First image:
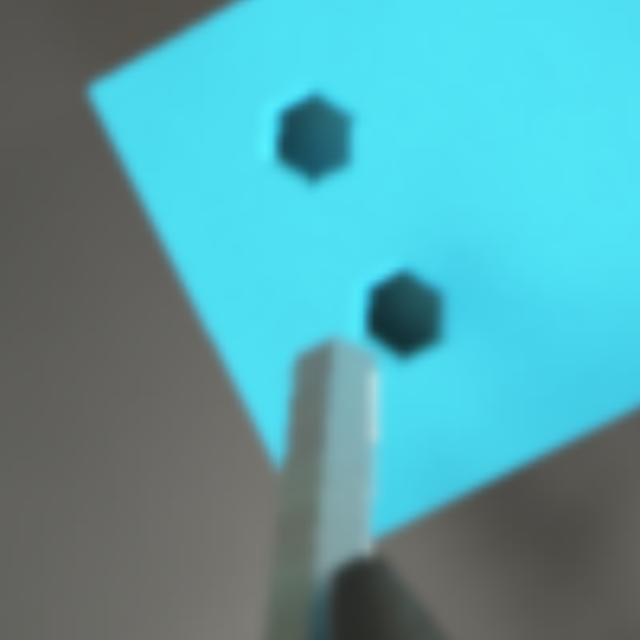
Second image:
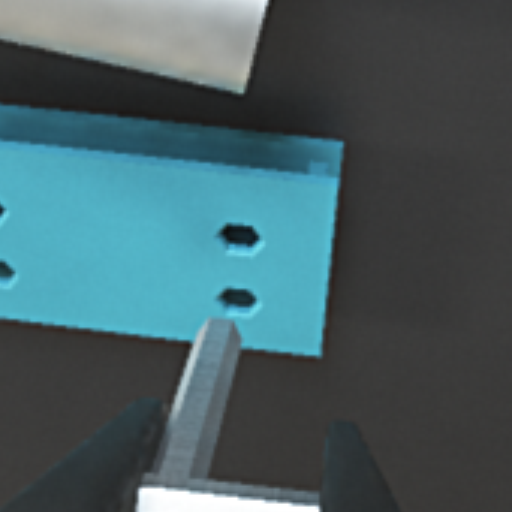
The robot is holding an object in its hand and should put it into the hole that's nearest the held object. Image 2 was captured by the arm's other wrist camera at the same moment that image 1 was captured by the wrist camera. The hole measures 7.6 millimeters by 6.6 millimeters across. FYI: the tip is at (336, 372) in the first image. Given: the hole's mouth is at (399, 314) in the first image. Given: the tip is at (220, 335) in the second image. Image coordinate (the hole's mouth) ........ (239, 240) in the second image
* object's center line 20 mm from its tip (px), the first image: (324, 526)
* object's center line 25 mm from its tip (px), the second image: (198, 409)
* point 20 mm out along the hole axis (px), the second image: (221, 334)
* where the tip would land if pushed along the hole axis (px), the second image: (240, 229)
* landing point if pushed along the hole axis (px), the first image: (412, 343)
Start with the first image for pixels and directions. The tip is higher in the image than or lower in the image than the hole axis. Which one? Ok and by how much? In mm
lower, 2.6 mm
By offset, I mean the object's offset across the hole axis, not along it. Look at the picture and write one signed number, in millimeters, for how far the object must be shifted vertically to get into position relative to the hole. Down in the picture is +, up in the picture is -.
-2.6 mm
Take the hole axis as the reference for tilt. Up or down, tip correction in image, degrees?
Down 27.4°
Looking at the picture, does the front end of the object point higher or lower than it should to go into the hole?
higher
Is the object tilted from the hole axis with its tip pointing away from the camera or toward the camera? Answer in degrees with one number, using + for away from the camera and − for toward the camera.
+3.7
